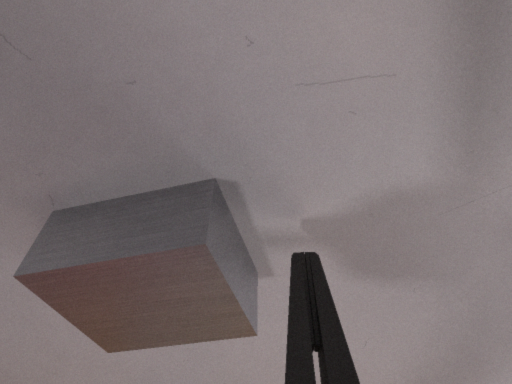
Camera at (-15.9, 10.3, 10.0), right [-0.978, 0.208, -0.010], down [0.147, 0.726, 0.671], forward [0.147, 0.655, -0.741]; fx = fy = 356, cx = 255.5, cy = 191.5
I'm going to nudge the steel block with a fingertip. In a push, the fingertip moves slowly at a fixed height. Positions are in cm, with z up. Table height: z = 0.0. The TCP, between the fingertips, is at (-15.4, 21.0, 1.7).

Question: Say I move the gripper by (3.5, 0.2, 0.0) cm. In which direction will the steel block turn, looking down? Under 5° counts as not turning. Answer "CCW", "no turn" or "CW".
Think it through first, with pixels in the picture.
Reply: The push goes from (304, 255) to (215, 269).
In the picture, it goes mostly left.
The center of mass is at (156, 274). Projected to the push's height, it's at (155, 278).
The push's line passes through the center of mass.
Pushing left, through the center of mass, slides it with almost no turn.
Answer: no turn
